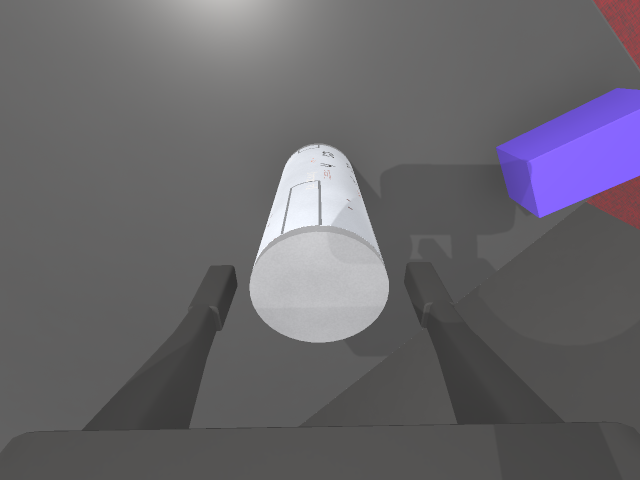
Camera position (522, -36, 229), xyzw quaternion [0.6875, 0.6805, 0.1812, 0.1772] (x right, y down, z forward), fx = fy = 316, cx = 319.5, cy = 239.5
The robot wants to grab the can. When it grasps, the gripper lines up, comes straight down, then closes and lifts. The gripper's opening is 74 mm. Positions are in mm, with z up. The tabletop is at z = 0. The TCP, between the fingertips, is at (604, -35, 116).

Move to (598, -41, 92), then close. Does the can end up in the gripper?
Yes.

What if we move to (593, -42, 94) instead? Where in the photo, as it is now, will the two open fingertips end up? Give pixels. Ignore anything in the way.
(228, 230) and (382, 228)

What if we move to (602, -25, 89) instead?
(267, 243) and (412, 241)

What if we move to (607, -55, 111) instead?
(197, 276) and (359, 273)

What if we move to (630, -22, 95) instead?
(277, 294) and (414, 291)

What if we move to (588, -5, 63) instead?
(307, 197) and (439, 195)

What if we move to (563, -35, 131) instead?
(209, 205) and (431, 201)

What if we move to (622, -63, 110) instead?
(186, 301) and (339, 298)

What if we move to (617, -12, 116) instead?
(290, 299) and (450, 297)
